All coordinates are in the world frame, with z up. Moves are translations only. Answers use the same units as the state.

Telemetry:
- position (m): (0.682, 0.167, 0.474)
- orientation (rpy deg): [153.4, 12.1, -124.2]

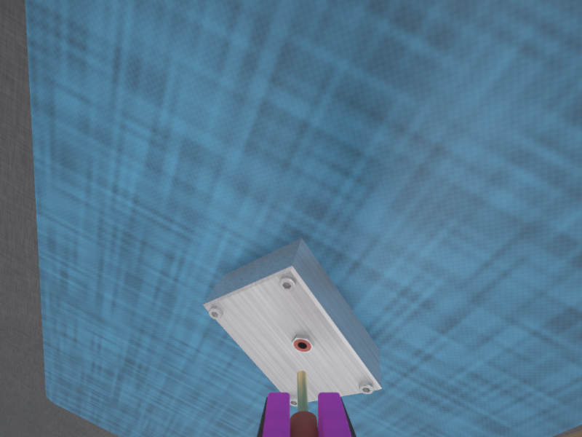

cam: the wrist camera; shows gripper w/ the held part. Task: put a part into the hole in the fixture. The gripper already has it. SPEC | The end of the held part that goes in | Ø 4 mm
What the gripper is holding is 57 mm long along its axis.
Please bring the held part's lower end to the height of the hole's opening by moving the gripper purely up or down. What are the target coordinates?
(0.682, 0.167, 0.461)

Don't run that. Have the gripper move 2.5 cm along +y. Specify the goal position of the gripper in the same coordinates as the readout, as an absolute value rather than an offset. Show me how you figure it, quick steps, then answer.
Now at (0.682, 0.167, 0.474)
Move by (0.000, 0.025, 0.000)
x: 0.682 + 0.000 = 0.682
y: 0.167 + 0.025 = 0.192
z: 0.474 + 0.000 = 0.474
Final answer: (0.682, 0.192, 0.474)

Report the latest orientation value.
[153.4, 12.1, -124.2]
